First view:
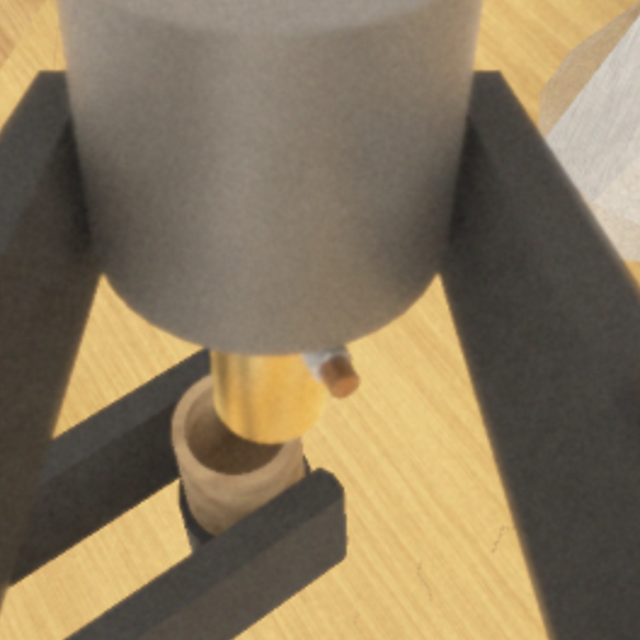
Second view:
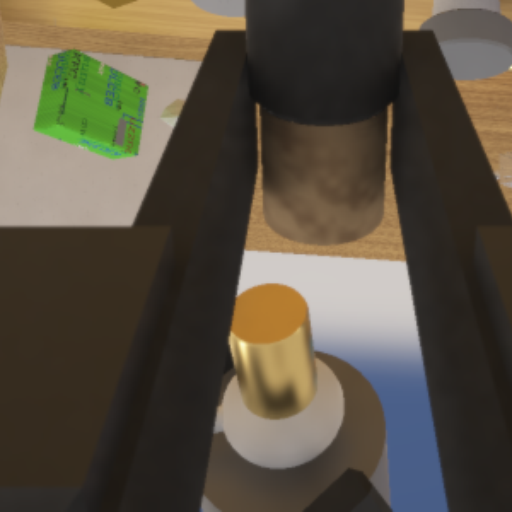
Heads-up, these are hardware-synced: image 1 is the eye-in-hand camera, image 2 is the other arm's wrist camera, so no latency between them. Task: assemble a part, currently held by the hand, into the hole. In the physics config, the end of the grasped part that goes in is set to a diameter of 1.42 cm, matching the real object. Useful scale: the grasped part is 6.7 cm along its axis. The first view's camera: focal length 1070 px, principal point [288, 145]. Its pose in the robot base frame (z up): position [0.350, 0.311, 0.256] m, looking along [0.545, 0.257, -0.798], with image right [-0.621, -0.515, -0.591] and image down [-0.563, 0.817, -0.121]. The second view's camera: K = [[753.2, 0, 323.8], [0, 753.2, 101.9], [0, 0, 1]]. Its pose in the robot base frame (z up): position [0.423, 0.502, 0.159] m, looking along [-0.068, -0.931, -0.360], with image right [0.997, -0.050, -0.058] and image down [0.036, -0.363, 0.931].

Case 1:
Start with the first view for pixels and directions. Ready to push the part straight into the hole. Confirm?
Not yet. Tilt the part's rear end 4 deg left and 7 deg toward the camera, pivoting on its leading end. Move the part 5 mm left and 8 mm away from the camera. Then slide it straight in.
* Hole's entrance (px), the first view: [236, 425]
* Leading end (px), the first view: [270, 397]
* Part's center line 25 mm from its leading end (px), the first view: [270, 257]
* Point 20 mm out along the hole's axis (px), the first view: [225, 352]
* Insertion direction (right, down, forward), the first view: [0.04, 0.67, 0.74]
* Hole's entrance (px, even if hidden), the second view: [323, 209]
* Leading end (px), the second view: [266, 312]
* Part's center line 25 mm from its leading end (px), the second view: [282, 407]
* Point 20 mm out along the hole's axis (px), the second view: [323, 311]
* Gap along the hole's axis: 21 mm
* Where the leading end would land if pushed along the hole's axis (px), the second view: [263, 206]
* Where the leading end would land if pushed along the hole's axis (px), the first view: [278, 472]
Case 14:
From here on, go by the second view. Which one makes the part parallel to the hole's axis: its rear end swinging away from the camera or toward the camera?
Toward
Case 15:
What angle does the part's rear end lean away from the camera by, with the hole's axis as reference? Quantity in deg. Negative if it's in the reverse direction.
+6
